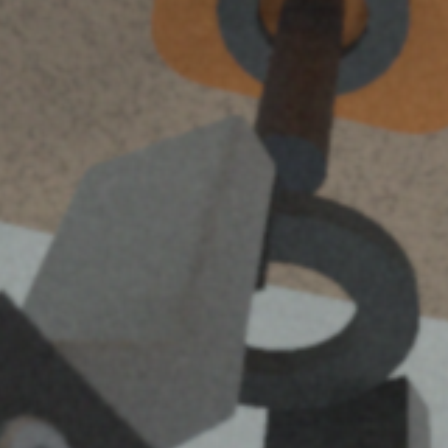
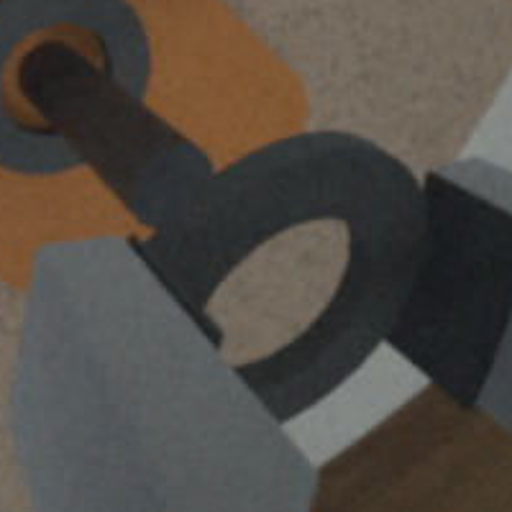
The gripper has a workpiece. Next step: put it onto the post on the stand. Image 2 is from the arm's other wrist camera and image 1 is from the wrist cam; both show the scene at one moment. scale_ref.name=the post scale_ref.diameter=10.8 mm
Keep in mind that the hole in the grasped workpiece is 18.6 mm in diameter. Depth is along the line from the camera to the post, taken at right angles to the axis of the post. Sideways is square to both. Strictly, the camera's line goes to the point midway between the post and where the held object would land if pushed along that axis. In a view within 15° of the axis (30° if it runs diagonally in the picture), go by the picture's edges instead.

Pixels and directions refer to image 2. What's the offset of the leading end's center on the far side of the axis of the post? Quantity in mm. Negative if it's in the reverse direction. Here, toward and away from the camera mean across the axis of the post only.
0
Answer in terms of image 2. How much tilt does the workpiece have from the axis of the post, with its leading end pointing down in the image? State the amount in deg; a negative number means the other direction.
-3.0
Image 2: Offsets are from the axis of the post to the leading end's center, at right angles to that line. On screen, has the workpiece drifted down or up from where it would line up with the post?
Down
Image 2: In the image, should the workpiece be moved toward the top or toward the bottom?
Top
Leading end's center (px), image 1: (275, 295)
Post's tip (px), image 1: (286, 168)
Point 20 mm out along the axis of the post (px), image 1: (269, 278)
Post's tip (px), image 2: (173, 188)
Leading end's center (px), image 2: (266, 287)
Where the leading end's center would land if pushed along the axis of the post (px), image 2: (166, 192)
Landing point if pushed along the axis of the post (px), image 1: (292, 172)
